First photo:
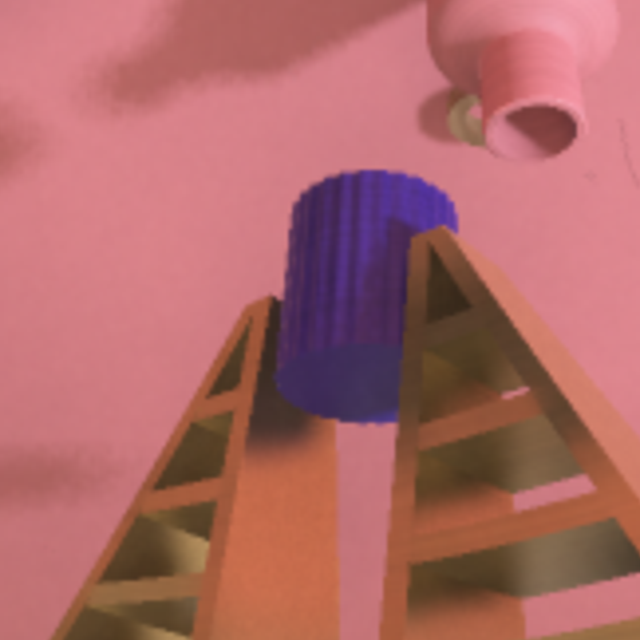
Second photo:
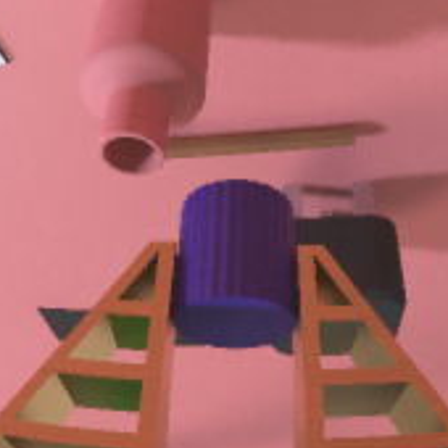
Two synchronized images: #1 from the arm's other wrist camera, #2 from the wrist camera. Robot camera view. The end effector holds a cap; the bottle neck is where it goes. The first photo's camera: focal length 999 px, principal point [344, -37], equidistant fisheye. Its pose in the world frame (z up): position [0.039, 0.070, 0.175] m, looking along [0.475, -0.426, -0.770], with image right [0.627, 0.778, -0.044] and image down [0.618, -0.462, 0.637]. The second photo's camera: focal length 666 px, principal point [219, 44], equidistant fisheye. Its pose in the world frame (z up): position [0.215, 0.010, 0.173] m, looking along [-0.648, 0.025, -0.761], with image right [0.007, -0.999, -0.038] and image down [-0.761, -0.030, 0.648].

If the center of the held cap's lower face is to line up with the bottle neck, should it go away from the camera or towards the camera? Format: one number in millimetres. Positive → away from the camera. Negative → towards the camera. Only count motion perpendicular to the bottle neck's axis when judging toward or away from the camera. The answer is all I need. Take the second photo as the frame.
-4.0

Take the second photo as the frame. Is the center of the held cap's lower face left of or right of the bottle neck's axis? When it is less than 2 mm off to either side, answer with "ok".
Right

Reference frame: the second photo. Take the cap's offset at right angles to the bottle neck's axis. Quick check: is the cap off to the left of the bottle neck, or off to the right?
It's off to the right.

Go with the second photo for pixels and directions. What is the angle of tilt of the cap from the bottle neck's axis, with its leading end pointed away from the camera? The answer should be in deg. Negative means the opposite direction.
0

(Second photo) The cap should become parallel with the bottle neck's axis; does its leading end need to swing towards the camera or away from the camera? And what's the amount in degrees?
0 degrees

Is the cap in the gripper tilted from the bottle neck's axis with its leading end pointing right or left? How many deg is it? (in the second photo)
0 degrees

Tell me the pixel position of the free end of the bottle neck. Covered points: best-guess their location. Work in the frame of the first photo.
[535, 133]

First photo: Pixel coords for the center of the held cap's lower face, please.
[374, 220]

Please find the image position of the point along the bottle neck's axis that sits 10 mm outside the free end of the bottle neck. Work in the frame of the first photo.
[542, 199]

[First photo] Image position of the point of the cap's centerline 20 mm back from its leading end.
[369, 367]

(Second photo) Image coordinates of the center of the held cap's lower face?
[237, 212]

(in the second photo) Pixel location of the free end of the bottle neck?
[130, 155]

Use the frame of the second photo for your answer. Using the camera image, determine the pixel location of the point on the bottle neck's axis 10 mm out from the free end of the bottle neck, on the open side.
[123, 199]

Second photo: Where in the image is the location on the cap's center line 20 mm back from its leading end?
[234, 311]

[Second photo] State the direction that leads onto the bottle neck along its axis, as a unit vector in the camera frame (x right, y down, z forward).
[0.04, -0.65, 0.76]

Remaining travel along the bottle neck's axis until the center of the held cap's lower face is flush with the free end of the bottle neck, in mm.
7.6 mm

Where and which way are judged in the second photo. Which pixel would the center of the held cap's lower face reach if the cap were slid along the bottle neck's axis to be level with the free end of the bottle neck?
[238, 179]

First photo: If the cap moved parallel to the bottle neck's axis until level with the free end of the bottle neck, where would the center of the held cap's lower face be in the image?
[376, 171]
